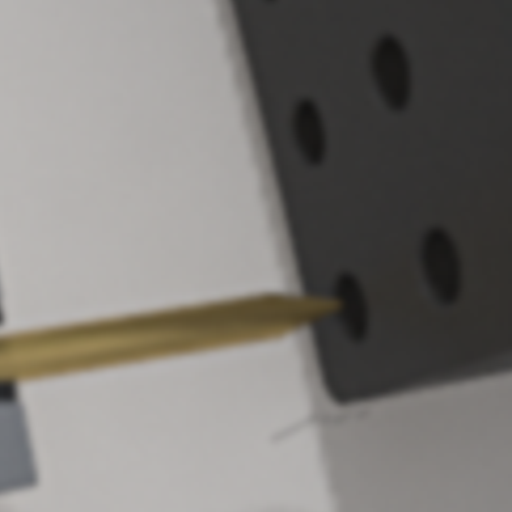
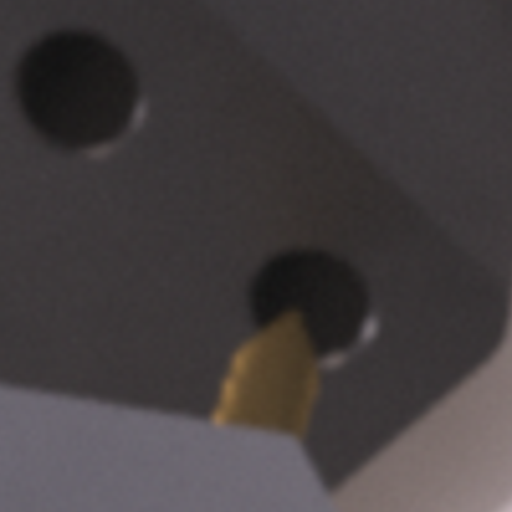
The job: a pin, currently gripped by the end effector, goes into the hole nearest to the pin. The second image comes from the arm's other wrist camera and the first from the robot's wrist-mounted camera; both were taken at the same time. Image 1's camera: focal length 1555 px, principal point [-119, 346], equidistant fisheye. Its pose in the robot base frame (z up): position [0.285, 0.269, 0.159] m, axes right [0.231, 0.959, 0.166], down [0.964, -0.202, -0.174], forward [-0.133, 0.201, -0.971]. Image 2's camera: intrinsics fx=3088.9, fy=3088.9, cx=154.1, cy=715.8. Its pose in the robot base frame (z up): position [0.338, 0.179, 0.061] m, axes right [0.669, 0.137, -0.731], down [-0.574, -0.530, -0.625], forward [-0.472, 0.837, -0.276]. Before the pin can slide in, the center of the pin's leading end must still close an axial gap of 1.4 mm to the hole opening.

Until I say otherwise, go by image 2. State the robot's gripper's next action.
It's lined up and straight, so slide it straight in.
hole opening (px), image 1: [348, 308]
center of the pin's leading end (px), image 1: [338, 305]
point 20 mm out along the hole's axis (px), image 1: [171, 338]
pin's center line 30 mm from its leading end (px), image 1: [62, 350]
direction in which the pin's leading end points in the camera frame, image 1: [0.97, -0.15, 0.20]
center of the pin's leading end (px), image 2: [294, 316]
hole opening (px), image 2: [309, 308]
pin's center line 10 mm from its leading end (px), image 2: [269, 395]
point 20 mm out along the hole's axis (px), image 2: [262, 474]
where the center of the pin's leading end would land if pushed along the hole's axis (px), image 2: [297, 305]
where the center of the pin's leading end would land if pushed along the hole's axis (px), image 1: [350, 303]
